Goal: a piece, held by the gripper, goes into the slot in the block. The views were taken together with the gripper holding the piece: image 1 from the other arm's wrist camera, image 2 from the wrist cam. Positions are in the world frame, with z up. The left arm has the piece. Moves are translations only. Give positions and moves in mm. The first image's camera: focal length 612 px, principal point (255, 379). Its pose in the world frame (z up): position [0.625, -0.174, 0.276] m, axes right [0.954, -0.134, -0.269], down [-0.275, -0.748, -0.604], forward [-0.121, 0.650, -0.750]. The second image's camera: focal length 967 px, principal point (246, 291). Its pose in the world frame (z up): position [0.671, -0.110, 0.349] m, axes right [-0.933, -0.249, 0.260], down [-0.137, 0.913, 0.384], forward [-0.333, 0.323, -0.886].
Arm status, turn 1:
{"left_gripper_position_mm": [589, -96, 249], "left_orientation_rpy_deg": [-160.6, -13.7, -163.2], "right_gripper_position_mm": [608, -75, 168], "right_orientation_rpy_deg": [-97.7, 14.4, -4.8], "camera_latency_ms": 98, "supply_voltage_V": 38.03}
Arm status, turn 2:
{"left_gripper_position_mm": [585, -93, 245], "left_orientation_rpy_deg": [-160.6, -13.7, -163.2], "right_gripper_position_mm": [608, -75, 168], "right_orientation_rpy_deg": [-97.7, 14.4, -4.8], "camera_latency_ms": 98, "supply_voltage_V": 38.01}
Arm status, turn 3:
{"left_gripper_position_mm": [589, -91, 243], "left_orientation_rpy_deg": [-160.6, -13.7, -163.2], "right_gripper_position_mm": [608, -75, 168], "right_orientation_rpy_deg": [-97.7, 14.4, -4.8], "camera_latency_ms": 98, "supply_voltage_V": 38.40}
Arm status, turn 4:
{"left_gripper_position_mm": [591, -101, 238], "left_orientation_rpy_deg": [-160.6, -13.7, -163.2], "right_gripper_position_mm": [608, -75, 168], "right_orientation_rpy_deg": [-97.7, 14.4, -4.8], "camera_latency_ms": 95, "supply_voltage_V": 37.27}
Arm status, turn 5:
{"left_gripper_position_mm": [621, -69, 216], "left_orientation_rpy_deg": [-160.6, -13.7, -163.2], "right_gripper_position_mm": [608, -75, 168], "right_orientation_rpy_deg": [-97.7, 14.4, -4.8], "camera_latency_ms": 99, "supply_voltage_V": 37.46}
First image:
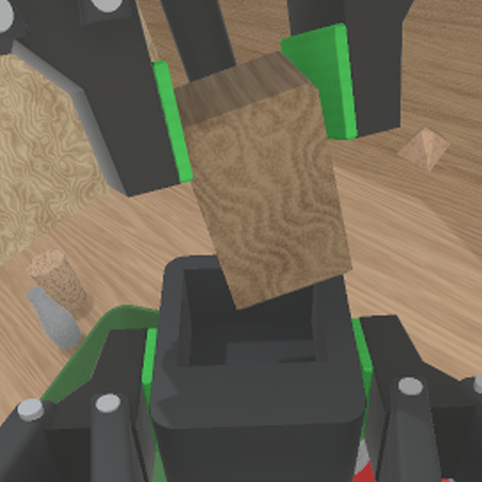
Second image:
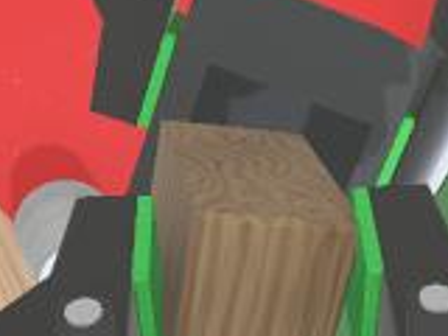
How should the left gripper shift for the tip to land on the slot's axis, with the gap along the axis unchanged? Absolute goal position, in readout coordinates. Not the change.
[614, -71, 218]

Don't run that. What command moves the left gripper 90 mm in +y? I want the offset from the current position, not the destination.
[0, 90, 0]
